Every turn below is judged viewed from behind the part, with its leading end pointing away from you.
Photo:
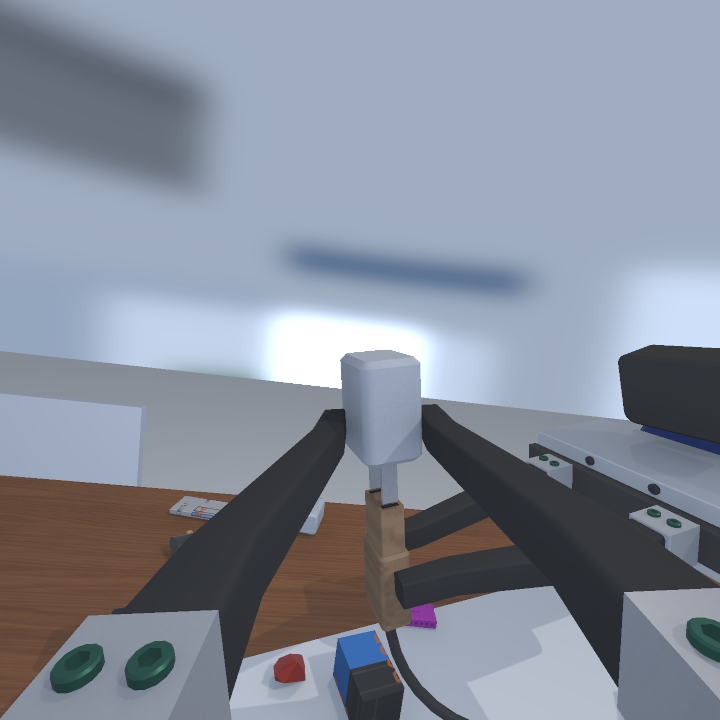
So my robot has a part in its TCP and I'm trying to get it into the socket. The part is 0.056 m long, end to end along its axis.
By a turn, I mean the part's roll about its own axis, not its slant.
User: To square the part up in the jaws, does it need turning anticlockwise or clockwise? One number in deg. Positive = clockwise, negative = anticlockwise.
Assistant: 19.4

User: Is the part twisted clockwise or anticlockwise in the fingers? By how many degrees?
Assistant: 19.4° anticlockwise
